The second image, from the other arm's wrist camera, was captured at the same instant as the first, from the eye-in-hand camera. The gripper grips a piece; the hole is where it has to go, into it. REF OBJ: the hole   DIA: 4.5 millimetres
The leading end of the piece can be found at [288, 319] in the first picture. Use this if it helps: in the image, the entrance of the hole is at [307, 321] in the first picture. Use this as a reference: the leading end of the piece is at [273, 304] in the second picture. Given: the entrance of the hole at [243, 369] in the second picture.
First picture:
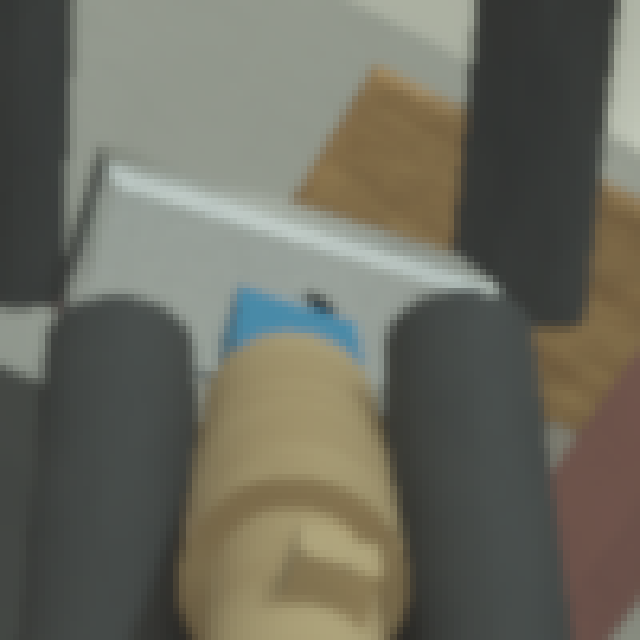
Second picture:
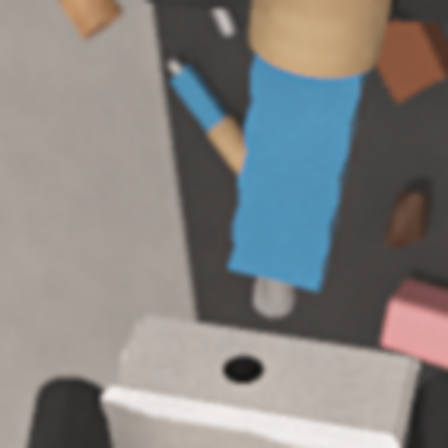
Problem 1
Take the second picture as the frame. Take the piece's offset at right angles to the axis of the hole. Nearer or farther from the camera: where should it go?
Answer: farther
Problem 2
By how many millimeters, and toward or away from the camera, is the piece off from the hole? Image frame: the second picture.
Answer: 2.5 mm toward the camera.
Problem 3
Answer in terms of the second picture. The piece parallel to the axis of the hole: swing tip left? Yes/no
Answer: No
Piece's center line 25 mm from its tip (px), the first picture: [289, 406]
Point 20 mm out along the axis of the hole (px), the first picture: [348, 380]
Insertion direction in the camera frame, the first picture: [-0.12, -0.26, 0.96]
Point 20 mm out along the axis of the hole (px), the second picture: [237, 221]
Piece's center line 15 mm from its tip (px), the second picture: [293, 176]
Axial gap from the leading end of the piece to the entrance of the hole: 11.6 mm
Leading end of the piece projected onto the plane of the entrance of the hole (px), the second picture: [273, 385]
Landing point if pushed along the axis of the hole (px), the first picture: [268, 288]
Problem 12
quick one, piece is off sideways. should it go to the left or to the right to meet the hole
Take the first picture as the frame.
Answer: to the right
